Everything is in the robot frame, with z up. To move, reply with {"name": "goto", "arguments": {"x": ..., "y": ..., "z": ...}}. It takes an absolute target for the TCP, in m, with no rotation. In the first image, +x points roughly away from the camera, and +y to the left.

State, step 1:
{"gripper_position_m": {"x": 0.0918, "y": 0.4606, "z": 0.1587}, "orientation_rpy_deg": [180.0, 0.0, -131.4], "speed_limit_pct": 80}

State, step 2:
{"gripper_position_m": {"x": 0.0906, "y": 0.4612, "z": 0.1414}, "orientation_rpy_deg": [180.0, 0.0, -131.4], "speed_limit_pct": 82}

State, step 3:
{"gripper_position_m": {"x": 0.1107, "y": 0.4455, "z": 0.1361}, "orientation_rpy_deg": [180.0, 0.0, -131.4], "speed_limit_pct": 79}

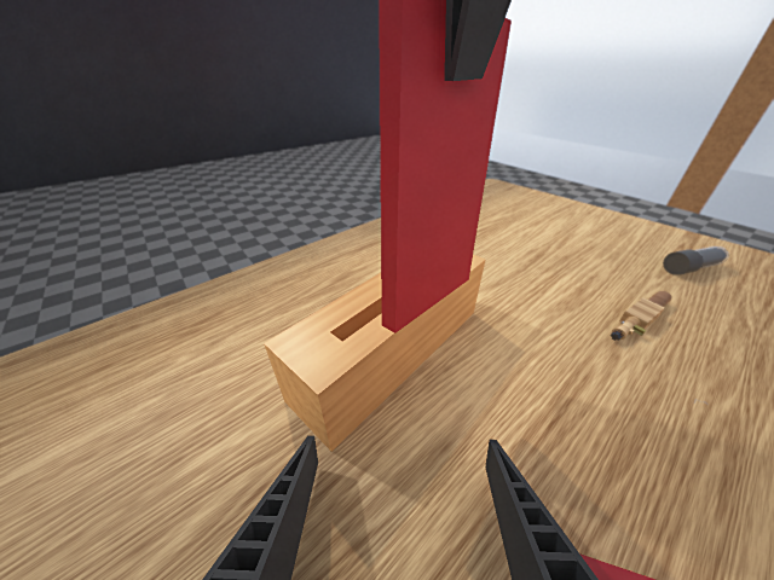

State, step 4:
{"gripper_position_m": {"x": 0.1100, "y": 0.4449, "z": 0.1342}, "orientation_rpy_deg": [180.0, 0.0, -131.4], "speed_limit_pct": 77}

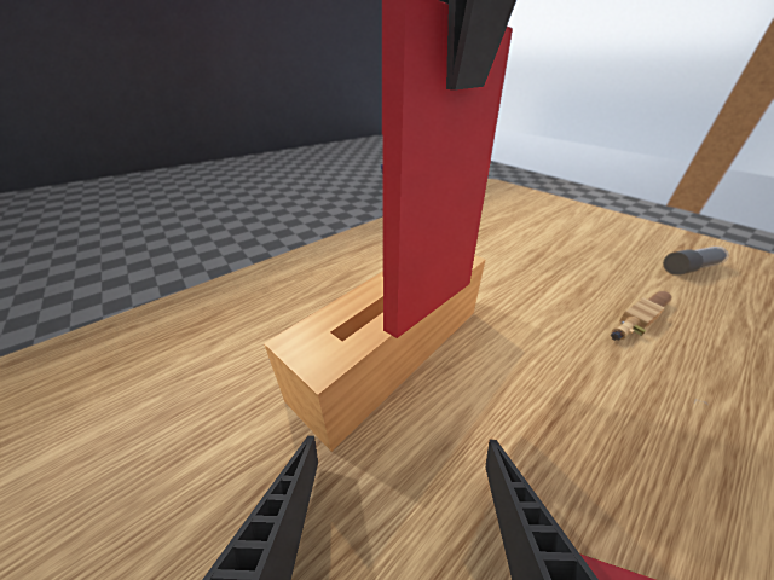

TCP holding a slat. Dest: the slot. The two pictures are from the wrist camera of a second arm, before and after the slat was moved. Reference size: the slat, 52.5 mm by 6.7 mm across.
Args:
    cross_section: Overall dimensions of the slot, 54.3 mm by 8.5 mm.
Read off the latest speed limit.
77%
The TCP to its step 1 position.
{"name": "goto", "arguments": {"x": 0.0918, "y": 0.4606, "z": 0.1587}}
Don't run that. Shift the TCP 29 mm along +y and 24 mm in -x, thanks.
{"name": "goto", "arguments": {"x": 0.0860, "y": 0.4739, "z": 0.1342}}
